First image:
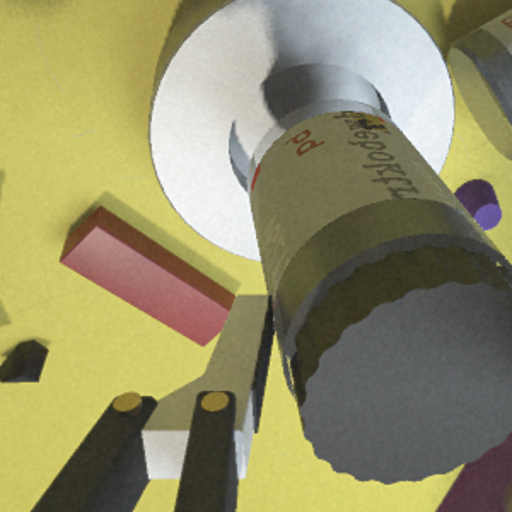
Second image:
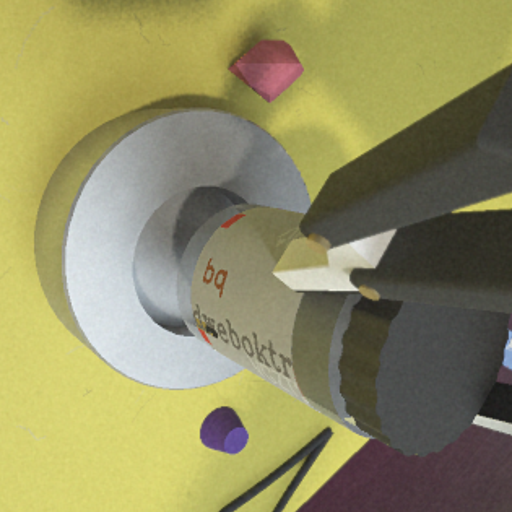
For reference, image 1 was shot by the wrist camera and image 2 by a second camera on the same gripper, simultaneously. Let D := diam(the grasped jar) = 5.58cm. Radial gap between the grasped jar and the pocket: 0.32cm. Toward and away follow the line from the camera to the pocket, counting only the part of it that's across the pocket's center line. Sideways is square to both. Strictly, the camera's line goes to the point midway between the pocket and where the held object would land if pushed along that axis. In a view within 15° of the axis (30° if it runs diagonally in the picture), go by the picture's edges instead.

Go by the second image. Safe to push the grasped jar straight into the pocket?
Yes. It's lined up and straight, so guide it straight in.
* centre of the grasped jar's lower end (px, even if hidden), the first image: (330, 175)
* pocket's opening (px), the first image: (313, 144)
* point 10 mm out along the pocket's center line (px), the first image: (318, 155)
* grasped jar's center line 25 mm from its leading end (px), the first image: (348, 213)
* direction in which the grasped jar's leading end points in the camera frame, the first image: [-0.23, -0.42, 0.88]
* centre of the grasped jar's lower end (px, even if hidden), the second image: (241, 278)
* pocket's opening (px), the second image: (205, 263)
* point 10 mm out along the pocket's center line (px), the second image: (218, 268)
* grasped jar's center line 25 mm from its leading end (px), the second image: (282, 293)
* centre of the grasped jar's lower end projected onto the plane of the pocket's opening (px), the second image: (207, 264)
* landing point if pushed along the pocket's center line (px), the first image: (315, 144)
